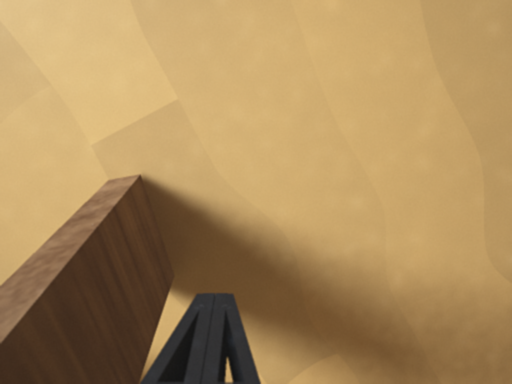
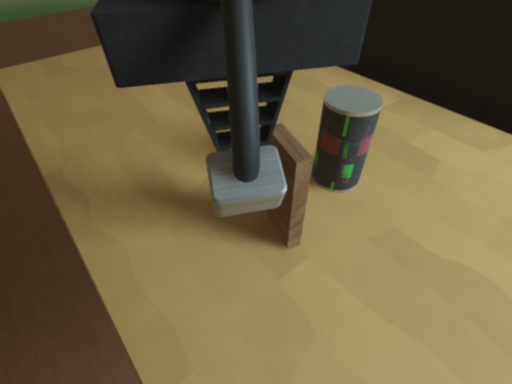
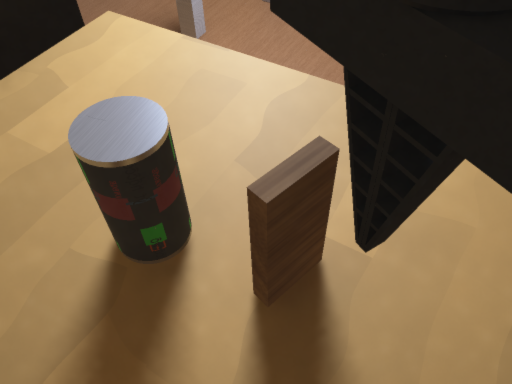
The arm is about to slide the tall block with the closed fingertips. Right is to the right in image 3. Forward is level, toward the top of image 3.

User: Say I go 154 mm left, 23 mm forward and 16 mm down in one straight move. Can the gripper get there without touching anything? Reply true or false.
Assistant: false
